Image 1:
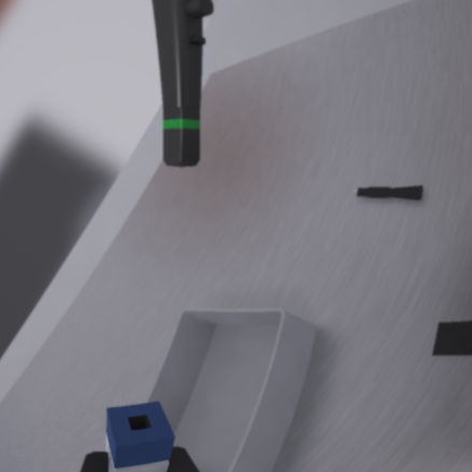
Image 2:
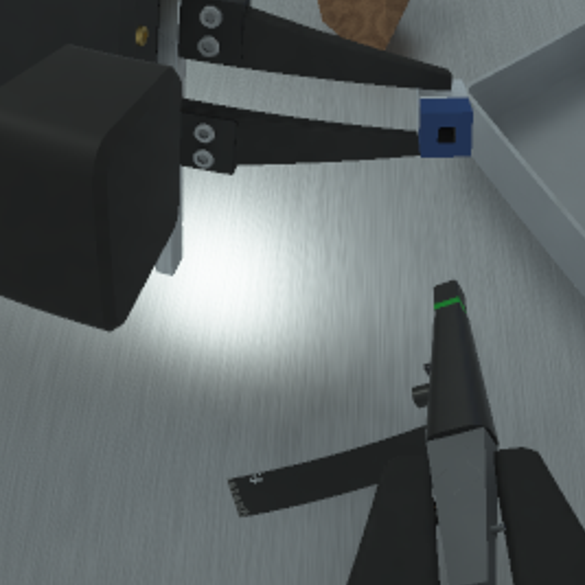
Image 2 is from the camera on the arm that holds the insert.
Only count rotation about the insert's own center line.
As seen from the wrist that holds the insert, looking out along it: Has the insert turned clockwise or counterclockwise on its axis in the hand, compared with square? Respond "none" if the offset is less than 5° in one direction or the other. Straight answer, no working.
Counterclockwise

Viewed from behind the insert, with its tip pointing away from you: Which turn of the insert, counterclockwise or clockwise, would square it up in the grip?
Clockwise

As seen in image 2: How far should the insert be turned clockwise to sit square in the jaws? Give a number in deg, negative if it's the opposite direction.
23

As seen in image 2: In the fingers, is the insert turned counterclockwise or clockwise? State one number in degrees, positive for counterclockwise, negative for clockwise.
23
